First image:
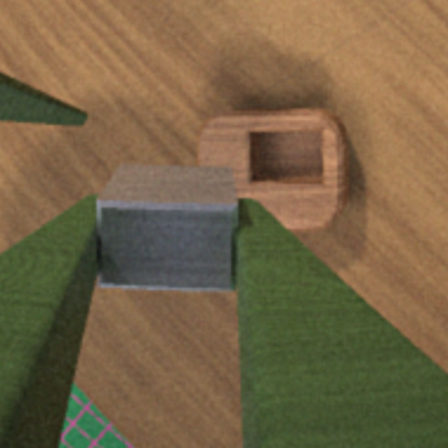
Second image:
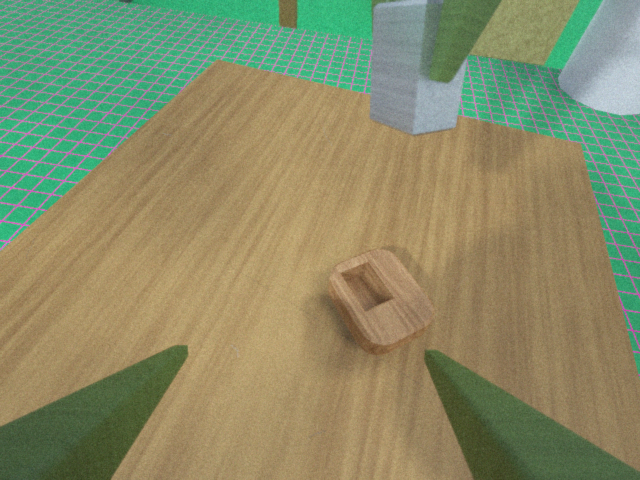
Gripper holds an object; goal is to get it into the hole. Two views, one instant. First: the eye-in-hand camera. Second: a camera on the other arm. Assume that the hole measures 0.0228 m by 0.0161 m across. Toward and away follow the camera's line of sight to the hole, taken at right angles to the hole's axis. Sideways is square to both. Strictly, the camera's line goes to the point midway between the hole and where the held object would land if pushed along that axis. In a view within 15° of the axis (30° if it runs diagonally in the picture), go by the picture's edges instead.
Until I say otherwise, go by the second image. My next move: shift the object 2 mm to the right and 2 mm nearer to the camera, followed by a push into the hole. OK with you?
Not yet. That move goes the wrong way. Tilt the object's back end 11.3° to the right and 17.1° nearer to the camera, pivoting on its leading end. Twist it 3.1° anticlockwise, as seen from its back end. Move the object 2 mm to the right and 2 mm further from the camera. Then push it straight in.
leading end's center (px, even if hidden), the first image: (175, 200)
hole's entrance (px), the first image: (285, 158)
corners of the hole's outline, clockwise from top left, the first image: (248, 132), (321, 131), (322, 184), (249, 183)
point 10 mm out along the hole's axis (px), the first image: (277, 162)
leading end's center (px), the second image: (409, 125)
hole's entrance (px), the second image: (367, 284)
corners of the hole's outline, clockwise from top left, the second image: (340, 271), (368, 260), (394, 296), (365, 310)
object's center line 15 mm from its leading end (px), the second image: (415, 64)
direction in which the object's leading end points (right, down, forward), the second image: [0.03, 0.84, 0.55]
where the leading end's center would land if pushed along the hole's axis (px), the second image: (362, 286)
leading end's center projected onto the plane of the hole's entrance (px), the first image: (284, 149)

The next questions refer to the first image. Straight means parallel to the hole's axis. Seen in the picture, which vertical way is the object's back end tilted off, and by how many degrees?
Down, 12.5°
